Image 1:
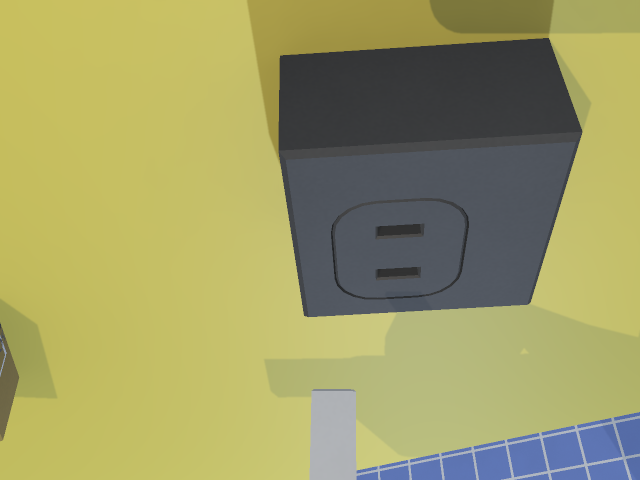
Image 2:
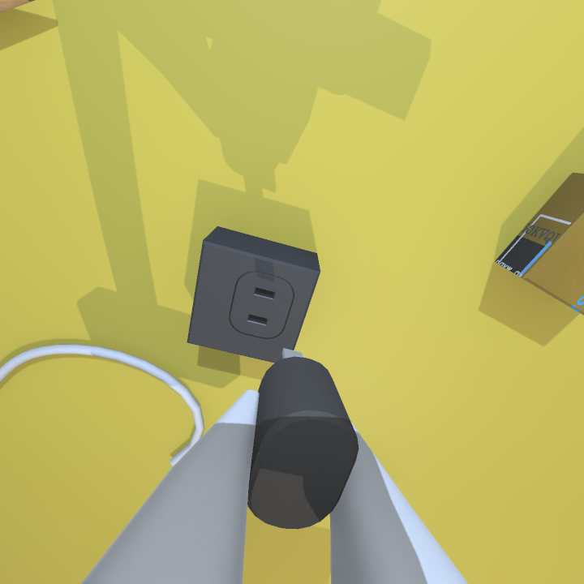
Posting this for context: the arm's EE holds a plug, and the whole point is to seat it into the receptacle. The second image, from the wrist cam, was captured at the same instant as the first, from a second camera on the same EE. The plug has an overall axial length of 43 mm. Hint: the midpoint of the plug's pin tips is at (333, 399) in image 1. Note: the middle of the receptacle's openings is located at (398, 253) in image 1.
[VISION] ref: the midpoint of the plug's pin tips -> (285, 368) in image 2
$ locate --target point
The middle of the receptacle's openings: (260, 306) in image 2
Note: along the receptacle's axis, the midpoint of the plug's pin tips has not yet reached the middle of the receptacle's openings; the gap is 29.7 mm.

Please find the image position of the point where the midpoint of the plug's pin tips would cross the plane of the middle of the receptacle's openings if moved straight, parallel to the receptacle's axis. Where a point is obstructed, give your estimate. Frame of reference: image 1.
(327, 243)

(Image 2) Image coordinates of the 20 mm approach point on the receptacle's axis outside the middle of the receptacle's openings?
(254, 333)

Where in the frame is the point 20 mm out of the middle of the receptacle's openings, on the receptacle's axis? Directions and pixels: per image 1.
(410, 351)

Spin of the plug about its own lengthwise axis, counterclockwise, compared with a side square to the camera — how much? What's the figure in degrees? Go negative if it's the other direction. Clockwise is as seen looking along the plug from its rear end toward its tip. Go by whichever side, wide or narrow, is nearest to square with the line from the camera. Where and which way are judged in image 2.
-25

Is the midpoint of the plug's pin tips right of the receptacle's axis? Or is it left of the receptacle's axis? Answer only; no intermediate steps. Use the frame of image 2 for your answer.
Right

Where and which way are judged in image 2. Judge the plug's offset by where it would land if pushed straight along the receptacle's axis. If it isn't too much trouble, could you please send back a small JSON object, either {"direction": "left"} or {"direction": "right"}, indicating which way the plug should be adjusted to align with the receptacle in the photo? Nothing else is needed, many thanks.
{"direction": "left"}

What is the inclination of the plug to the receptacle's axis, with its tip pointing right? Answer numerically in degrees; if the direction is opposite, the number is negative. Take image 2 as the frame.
-5

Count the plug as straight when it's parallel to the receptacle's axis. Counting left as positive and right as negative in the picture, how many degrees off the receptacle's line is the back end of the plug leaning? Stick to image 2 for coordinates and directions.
-5°

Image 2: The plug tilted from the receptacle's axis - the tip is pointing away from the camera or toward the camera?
Away

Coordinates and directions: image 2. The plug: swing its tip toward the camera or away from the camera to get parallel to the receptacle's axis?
Toward

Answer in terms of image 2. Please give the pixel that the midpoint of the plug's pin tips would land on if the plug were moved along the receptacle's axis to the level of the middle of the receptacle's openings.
(288, 322)

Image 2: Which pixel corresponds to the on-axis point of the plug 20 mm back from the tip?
(291, 405)

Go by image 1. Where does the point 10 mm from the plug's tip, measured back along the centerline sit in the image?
(333, 468)

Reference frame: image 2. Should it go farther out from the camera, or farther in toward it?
Farther in toward the camera, 6 mm.

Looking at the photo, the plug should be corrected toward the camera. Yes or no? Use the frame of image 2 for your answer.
Yes

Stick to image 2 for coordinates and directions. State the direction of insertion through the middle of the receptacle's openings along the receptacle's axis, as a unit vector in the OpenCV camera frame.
[0.02, -0.43, 0.90]

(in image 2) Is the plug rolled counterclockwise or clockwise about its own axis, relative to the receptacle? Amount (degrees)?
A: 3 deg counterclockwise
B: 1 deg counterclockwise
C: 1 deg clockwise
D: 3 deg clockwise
D

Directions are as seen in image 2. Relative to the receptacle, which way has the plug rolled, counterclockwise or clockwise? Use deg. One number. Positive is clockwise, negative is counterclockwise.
3

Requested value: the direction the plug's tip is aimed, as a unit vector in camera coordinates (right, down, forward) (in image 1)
[0.01, -0.90, 0.44]

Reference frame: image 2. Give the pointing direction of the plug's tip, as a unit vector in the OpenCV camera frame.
[-0.09, -0.25, 0.96]

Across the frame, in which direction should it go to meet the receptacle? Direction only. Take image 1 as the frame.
right

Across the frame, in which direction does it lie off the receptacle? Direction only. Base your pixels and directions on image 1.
left
